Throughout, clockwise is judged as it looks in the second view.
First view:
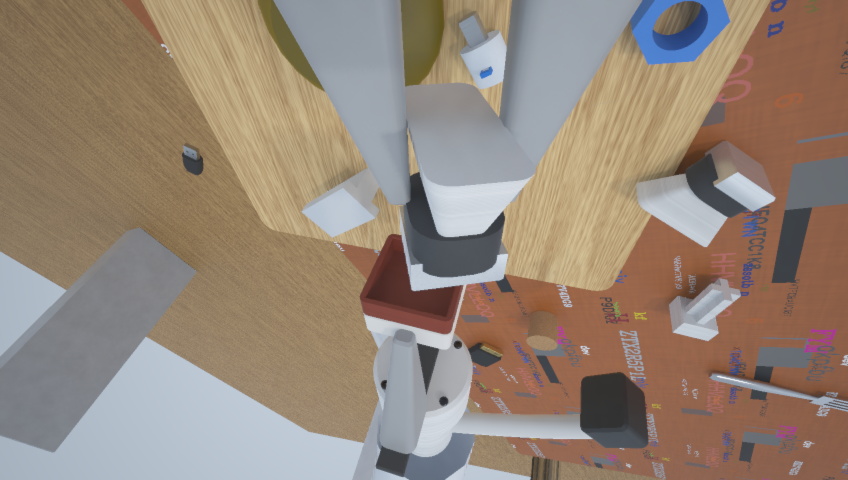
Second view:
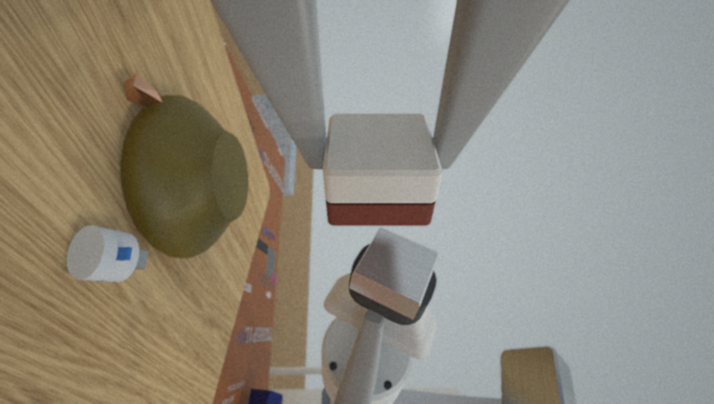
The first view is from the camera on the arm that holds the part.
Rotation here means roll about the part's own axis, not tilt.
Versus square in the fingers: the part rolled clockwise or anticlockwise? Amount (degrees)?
9.1° clockwise
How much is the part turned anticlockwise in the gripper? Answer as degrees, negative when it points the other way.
-9.1
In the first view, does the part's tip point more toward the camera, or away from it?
Away
